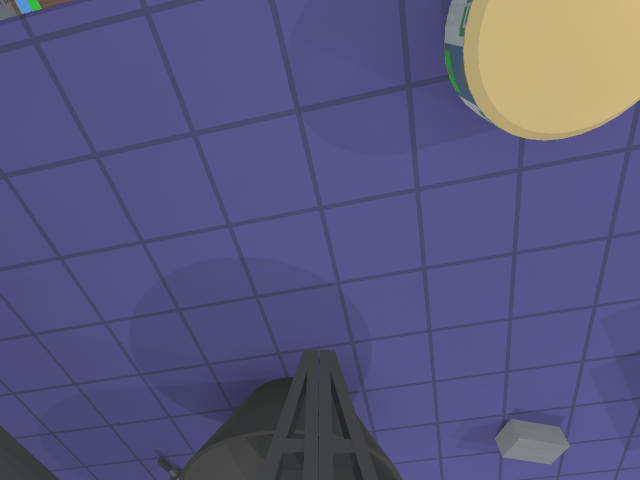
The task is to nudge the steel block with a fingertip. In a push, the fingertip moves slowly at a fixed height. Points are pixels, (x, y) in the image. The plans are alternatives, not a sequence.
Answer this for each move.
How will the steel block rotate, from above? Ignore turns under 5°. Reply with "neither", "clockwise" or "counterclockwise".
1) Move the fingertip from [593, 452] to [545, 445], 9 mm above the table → neither
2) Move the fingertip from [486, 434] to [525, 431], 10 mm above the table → clockwise
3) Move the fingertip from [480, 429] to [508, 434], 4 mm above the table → neither
